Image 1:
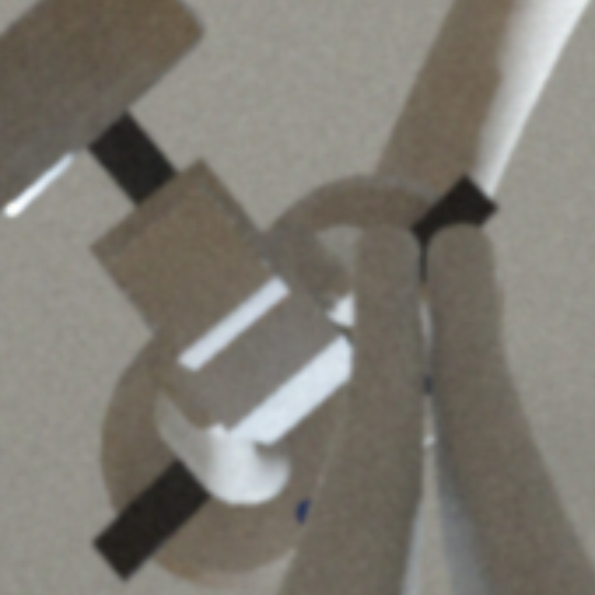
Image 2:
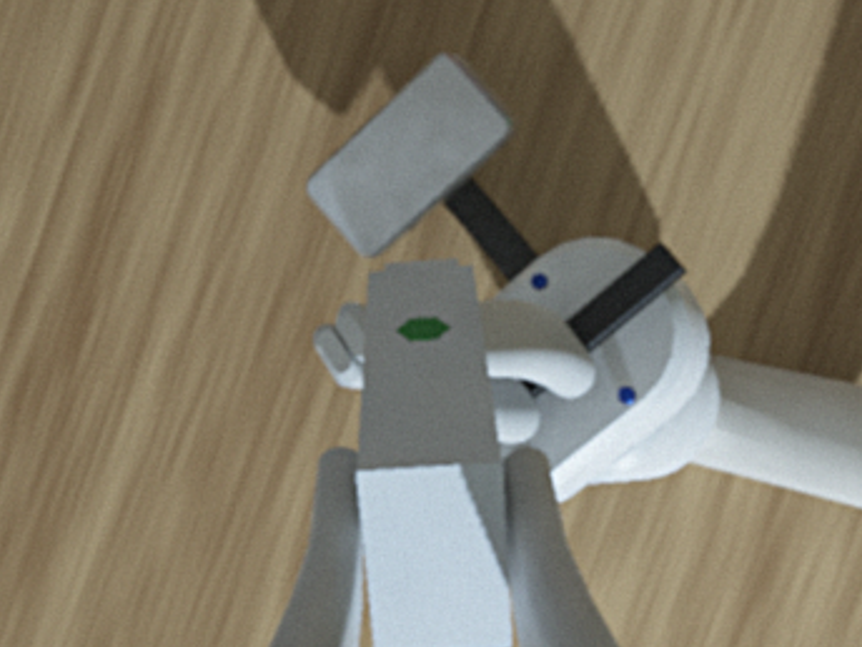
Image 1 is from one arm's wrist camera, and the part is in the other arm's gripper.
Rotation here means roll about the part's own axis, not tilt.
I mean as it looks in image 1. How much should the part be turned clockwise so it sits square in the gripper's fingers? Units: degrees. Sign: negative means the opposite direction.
-4

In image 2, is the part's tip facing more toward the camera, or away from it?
away
